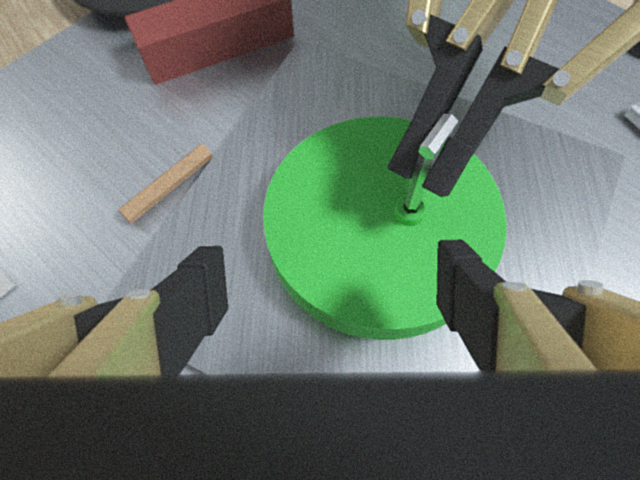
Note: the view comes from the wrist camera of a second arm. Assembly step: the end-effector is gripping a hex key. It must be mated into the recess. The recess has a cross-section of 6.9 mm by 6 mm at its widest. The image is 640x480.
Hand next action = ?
Turn the hex key 7 degrees anticlockwise, as seen from its upper end. Then push it straight in.
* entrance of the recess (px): (410, 207)
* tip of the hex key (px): (412, 203)
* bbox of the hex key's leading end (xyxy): [404, 197, 419, 209]
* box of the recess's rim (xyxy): [402, 200, 419, 213]
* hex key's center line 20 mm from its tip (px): (421, 175)
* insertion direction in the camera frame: [0.02, 0.44, 0.90]
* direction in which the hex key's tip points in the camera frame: [0.01, 0.44, 0.90]
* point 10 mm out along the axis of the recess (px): (414, 193)
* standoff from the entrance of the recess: 3 mm
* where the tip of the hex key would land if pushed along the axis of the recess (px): (410, 207)
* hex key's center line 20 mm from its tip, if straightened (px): (420, 175)
